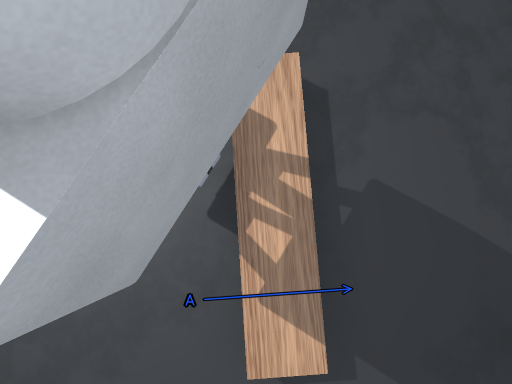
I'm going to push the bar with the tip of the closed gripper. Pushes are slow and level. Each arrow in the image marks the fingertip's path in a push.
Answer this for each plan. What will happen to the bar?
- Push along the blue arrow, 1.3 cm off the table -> It slides, and turns counterclockwise by about 40° (seen from above).
